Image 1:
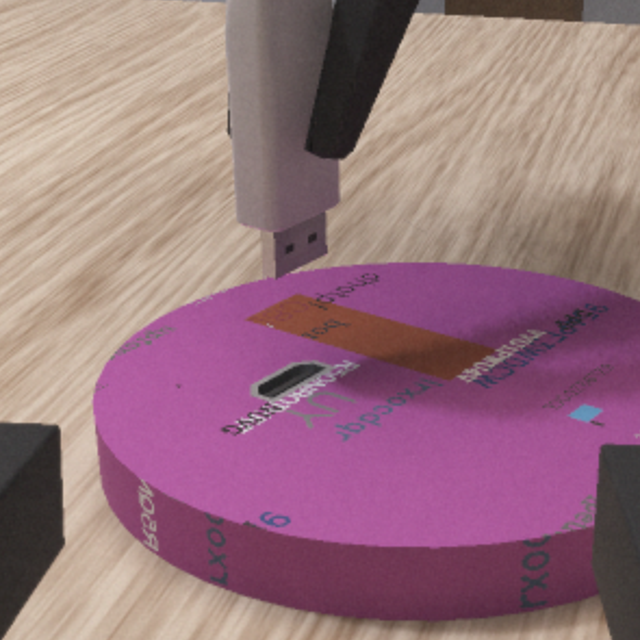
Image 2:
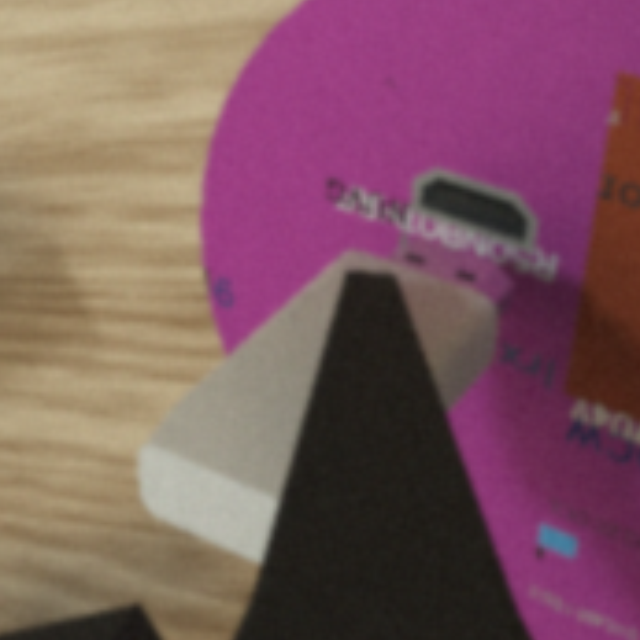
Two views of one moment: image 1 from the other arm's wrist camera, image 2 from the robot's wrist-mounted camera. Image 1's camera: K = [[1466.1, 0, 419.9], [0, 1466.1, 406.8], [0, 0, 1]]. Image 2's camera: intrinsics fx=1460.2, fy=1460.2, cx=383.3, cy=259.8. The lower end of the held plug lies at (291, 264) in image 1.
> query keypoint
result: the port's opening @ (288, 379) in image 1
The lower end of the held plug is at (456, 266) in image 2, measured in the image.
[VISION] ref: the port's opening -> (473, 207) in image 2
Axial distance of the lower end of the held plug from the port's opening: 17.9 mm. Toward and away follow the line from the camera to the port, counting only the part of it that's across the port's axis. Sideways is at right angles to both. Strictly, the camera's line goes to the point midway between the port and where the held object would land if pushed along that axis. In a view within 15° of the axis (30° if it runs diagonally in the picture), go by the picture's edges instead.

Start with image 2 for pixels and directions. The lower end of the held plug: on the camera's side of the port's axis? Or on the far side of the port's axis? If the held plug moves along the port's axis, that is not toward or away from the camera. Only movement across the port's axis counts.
camera's side
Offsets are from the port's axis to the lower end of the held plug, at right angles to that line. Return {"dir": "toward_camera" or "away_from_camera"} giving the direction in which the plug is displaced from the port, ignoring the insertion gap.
{"dir": "toward_camera"}
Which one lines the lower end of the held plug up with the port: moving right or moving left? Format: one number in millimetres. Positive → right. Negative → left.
-3.4
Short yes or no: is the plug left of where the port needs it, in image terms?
No
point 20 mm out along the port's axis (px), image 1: (284, 268)
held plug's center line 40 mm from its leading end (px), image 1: (280, 24)
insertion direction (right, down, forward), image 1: [0.00, 0.89, 0.45]
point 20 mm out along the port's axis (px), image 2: (395, 284)
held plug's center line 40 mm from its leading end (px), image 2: (256, 471)
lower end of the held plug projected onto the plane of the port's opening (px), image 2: (523, 196)
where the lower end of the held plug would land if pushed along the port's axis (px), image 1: (295, 361)
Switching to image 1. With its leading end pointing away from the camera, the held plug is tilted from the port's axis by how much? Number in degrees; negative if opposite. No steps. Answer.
0
